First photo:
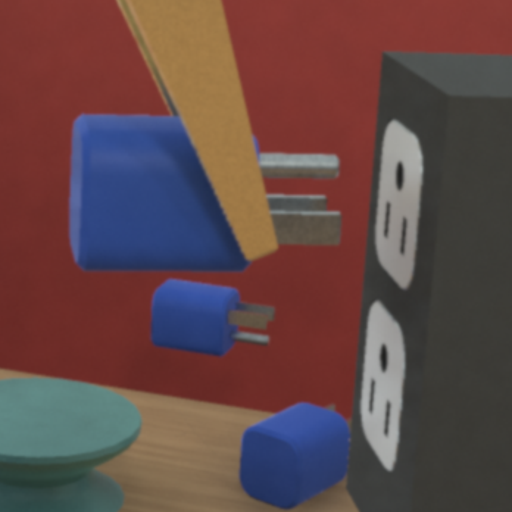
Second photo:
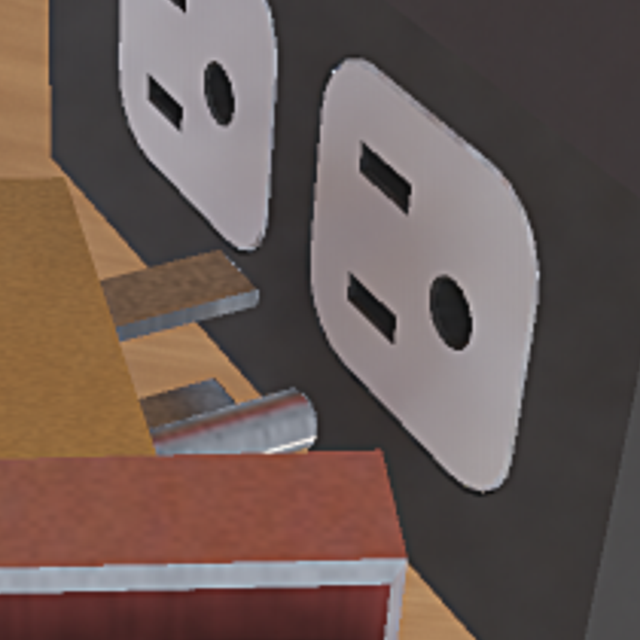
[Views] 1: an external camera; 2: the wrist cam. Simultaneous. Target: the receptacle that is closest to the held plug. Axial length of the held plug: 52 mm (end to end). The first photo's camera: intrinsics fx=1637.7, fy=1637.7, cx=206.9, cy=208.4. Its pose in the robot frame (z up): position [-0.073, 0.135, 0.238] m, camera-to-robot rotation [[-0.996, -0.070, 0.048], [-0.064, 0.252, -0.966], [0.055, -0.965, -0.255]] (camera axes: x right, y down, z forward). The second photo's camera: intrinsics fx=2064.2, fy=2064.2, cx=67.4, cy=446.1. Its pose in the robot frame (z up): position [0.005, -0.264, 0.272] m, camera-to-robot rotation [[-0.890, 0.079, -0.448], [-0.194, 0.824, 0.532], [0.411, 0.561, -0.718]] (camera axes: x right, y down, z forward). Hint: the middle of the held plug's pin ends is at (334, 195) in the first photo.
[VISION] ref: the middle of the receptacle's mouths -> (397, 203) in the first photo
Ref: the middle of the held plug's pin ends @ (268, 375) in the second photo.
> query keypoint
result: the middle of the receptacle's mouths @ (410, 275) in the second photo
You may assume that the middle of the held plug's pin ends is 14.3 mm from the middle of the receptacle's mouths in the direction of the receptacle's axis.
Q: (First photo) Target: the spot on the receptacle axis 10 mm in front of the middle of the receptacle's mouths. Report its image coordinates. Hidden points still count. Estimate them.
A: (349, 203)
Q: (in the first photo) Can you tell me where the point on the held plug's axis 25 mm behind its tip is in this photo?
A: (212, 193)
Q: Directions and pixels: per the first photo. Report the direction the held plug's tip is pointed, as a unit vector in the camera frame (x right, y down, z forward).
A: [0.99, 0.01, 0.16]
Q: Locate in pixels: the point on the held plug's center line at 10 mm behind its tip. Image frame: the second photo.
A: (155, 407)
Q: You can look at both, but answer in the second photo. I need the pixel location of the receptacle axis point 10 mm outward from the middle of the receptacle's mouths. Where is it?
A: (302, 304)
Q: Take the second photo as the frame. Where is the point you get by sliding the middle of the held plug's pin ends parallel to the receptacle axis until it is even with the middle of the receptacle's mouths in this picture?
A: (423, 332)
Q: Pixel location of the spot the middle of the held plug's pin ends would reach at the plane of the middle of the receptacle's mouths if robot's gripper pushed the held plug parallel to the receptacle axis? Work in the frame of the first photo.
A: (403, 196)
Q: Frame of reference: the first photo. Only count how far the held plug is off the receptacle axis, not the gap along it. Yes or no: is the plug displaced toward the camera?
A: Yes
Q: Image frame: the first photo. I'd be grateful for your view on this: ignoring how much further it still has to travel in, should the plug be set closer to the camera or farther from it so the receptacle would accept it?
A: farther
